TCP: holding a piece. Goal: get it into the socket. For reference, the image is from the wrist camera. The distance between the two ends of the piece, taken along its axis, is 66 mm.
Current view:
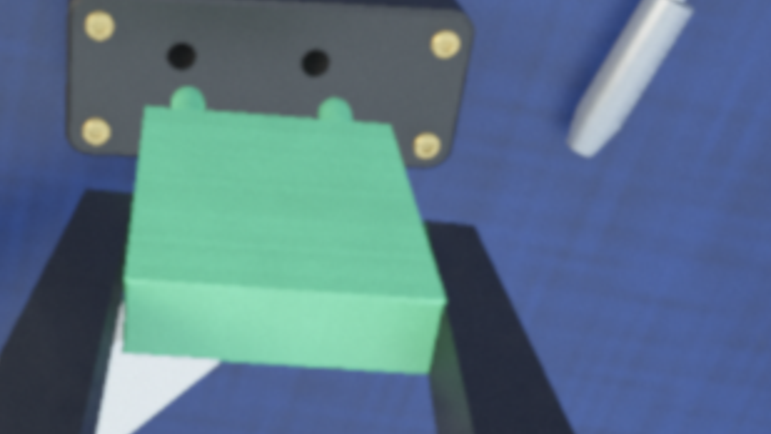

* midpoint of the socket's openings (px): (248,59)
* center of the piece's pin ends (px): (261,106)
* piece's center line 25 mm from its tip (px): (267,174)
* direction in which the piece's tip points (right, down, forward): [-0.02, -0.51, 0.86]
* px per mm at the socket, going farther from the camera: 5.4
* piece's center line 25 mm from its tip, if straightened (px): (279,178)
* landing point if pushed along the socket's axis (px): (249,59)

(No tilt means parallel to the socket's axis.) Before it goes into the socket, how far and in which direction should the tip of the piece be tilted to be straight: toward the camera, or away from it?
2° toward the camera

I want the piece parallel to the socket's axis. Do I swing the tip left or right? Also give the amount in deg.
4° left

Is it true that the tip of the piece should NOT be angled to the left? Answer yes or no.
no
